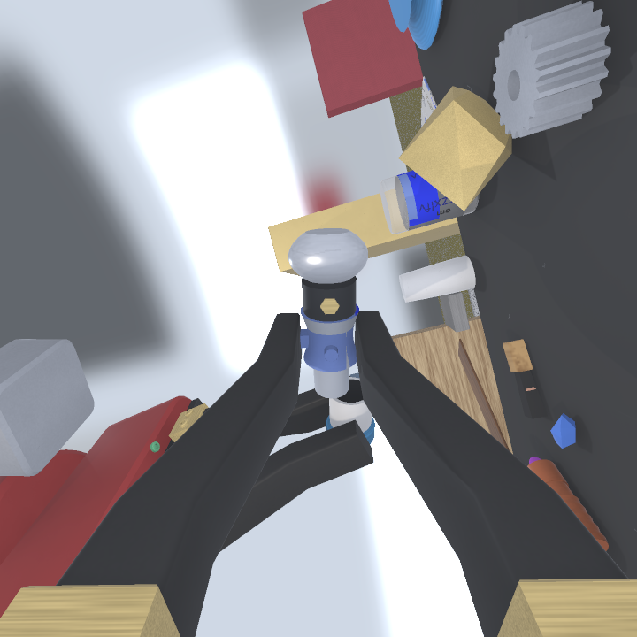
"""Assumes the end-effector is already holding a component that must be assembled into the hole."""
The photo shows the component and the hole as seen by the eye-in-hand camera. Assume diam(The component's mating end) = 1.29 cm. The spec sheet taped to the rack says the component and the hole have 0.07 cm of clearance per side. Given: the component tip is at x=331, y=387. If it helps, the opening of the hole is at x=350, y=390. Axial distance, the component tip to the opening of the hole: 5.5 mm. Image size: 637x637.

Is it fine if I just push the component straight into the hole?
Not yet. Move the component 7.0 mm right and 5.2 mm to the far side. Then guide it straight in.
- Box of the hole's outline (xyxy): [332, 379, 369, 402]
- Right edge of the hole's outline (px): x=369, y=390
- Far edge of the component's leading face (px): x=332, y=377
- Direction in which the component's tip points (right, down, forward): [0.04, 0.89, 0.46]
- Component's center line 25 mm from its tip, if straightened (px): x=330, y=328
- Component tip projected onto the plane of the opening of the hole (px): x=332, y=399
